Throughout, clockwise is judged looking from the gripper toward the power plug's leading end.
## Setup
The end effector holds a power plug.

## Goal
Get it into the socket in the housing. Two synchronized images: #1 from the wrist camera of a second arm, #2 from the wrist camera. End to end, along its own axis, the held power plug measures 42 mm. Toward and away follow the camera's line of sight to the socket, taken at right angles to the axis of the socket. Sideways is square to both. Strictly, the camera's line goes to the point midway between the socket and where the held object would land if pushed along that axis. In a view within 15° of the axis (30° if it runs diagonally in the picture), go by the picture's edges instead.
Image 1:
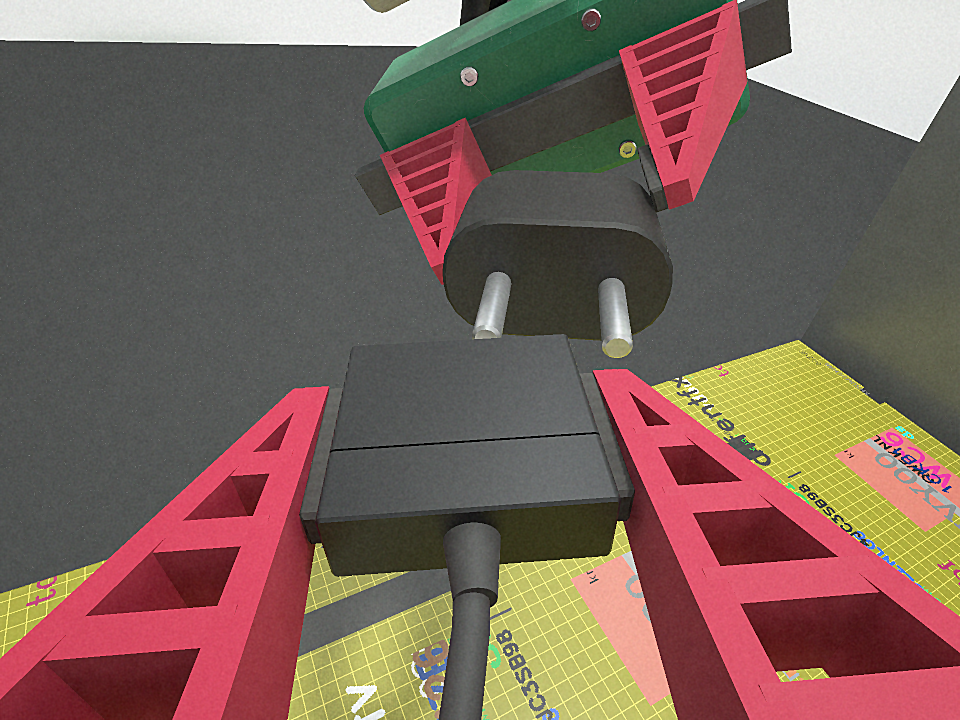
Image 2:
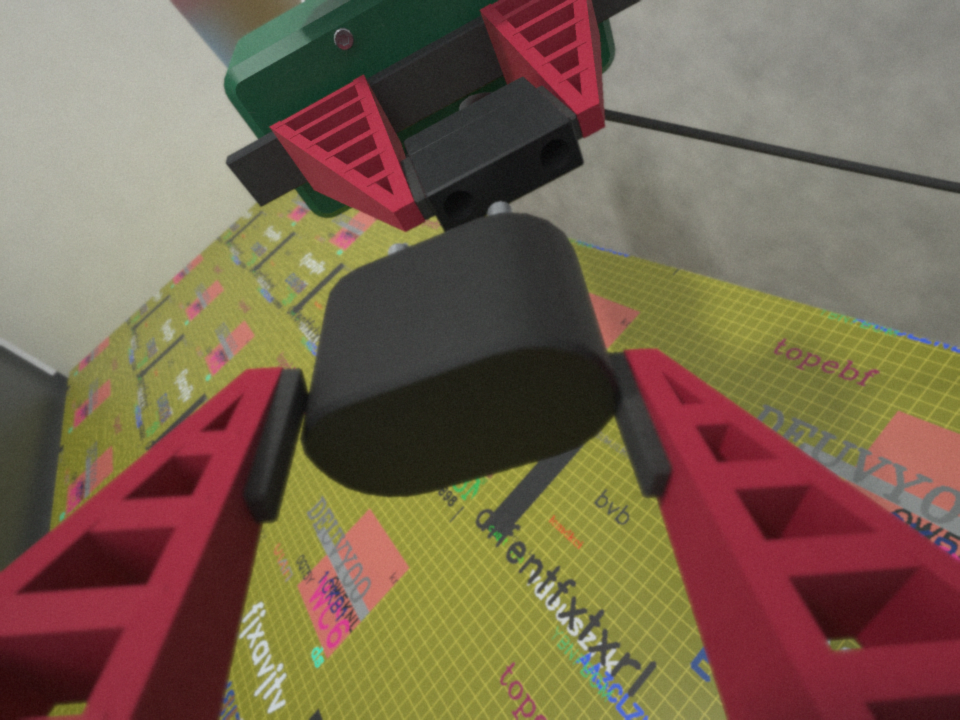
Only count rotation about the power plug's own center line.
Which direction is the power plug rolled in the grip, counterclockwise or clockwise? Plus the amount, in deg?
counterclockwise, 23°
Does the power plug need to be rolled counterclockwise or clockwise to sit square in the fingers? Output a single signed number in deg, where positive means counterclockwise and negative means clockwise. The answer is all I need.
-23
